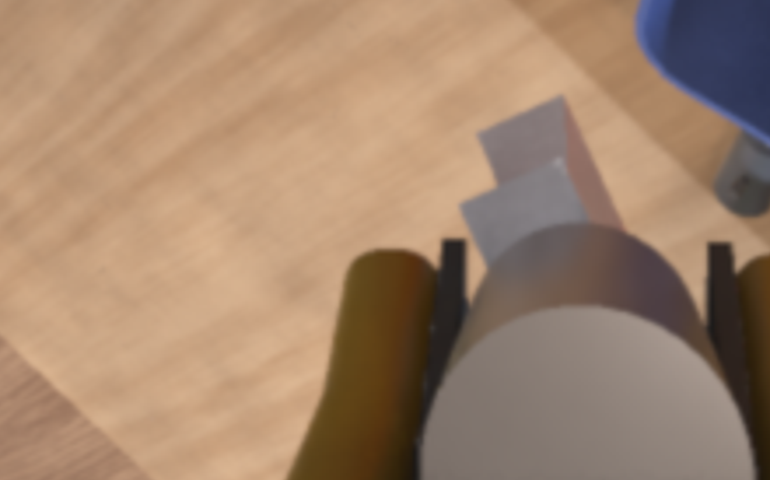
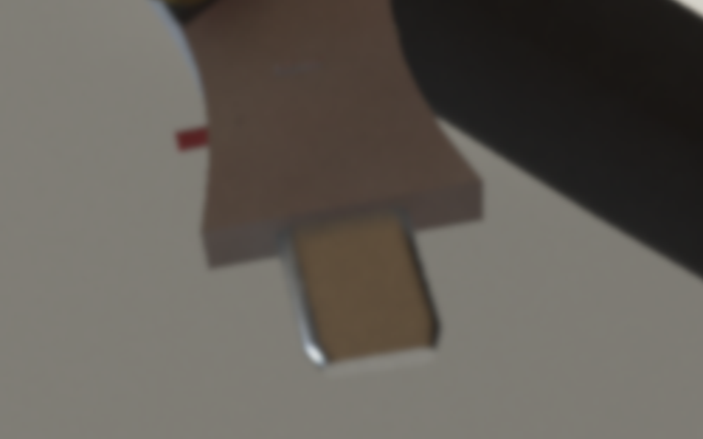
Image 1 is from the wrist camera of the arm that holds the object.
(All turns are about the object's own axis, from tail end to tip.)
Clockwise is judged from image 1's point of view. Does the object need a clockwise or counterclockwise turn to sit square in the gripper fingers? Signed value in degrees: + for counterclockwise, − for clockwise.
-25
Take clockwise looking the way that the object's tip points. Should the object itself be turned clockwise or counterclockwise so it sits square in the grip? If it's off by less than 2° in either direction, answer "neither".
clockwise
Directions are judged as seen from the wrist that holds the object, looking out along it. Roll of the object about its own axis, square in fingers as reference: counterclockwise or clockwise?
counterclockwise
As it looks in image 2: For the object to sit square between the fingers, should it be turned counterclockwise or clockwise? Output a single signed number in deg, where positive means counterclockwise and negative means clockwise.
25
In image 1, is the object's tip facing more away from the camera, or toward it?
away
